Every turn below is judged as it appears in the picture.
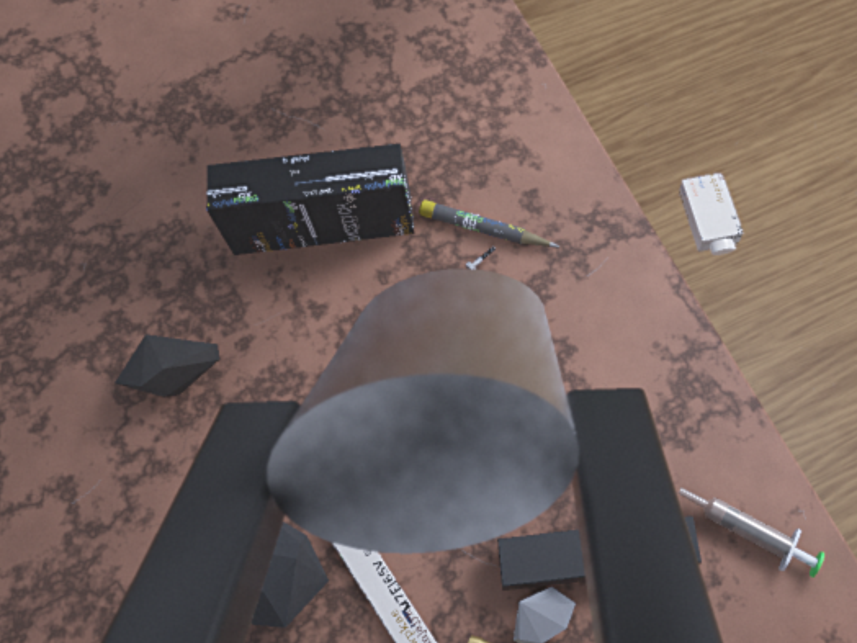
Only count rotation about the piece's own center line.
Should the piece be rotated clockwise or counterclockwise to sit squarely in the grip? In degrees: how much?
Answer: 4 degrees clockwise
